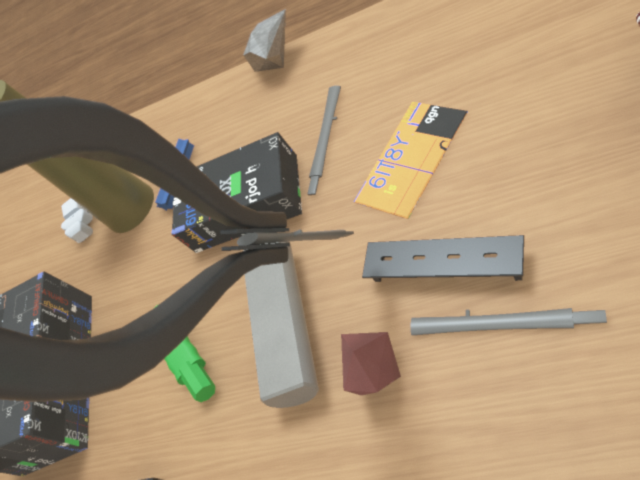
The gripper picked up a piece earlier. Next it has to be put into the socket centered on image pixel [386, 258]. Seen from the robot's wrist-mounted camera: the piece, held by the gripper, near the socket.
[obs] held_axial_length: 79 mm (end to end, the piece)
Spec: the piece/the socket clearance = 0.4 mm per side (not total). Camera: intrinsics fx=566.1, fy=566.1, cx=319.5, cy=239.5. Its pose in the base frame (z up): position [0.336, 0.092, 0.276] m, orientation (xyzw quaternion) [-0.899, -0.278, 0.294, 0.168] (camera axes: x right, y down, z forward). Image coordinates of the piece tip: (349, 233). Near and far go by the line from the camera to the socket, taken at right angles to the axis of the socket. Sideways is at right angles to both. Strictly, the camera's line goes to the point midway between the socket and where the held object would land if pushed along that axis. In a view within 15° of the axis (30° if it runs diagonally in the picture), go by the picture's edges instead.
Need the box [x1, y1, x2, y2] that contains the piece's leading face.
[343, 230, 354, 237]

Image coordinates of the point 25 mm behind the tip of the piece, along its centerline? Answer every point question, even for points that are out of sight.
(323, 235)

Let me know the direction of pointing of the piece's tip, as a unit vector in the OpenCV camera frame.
[0.46, -0.03, 0.89]

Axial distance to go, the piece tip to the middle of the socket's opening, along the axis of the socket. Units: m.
0.0241 m

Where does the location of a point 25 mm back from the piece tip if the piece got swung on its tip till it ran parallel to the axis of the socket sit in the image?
(324, 205)

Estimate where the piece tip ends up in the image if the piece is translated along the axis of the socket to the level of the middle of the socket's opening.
(369, 257)

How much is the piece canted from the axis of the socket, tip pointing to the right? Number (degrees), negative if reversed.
19

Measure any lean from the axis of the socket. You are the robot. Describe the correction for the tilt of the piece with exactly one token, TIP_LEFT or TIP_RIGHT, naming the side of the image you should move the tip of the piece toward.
TIP_LEFT

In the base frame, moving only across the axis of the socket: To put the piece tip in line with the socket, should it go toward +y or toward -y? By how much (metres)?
+y, 0.0040 m

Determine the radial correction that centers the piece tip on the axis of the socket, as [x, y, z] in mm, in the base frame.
[8.0, 4.0, 0.0]

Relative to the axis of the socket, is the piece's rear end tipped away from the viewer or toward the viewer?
Toward

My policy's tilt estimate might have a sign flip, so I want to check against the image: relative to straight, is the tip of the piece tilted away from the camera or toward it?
The tip is tilted away from the camera.

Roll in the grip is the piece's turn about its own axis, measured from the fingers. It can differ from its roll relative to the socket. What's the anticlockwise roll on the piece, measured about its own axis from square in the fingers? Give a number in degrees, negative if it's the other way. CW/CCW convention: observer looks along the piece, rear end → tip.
16

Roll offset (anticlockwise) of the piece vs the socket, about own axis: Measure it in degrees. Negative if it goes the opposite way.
16

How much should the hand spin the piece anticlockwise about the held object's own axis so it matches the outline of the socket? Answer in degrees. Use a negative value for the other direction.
-16

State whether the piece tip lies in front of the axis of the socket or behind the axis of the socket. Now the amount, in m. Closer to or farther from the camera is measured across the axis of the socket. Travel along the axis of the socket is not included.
Behind, 0.0064 m

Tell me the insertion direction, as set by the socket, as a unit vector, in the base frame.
[0.00, 0.00, -1.00]
